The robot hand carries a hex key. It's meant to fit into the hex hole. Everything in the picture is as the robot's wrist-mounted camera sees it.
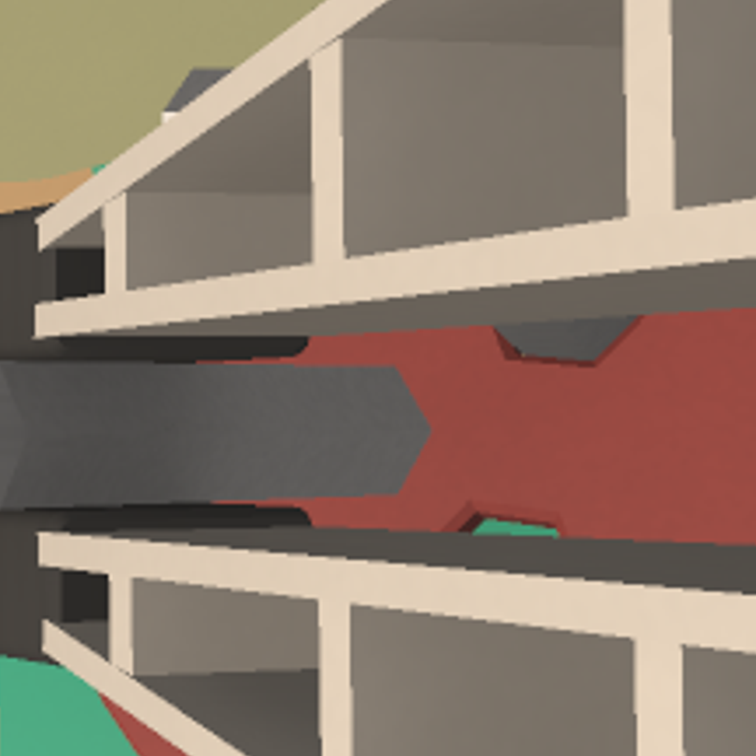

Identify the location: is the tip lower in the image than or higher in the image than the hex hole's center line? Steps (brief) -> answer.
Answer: Tip at [367, 430], hex hole at [497, 573]
Gap along the axis ≈ 21.2 mm
Pushed straight in, it lands at [479, 515]
Its miss has a component of 60.6 px up in the image
Scale that way ≈ 14.18 px/mm
Offset = 60.6 / 14.18 = 4.3 mm
Answer: Higher

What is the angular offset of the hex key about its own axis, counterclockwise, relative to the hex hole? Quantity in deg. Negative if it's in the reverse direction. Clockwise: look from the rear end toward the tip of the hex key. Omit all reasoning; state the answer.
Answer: 6

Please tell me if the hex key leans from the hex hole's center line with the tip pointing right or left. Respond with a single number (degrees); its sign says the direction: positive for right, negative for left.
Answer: 18

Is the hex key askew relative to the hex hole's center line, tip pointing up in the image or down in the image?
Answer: Up

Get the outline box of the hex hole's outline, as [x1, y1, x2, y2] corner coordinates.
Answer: [424, 510, 572, 638]

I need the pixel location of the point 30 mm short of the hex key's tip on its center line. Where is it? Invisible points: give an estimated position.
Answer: [28, 434]

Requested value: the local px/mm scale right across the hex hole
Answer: 16.4
